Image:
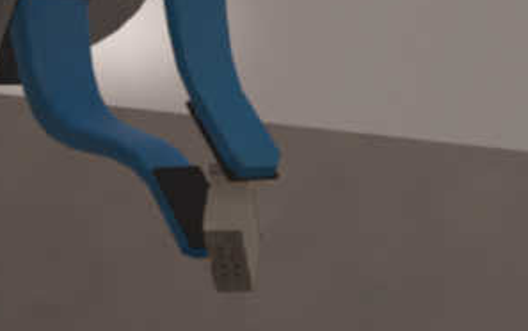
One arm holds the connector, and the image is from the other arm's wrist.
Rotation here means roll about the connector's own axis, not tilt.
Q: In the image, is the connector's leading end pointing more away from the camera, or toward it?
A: toward

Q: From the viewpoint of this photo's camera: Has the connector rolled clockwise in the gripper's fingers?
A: no
